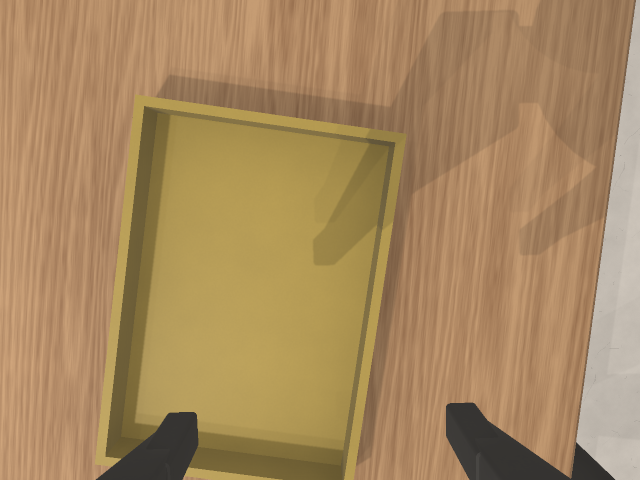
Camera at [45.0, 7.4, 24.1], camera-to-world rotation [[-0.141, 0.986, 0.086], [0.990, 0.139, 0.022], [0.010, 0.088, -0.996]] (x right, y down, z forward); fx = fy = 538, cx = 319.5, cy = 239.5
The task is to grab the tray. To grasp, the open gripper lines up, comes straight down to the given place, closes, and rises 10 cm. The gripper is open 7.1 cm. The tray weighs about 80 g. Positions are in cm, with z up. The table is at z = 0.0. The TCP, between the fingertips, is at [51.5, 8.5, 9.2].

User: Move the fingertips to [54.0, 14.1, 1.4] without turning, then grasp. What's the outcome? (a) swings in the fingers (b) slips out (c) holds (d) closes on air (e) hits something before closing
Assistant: e

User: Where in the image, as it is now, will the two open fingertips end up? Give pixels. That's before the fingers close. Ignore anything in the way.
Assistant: [357, 422] and [519, 417]
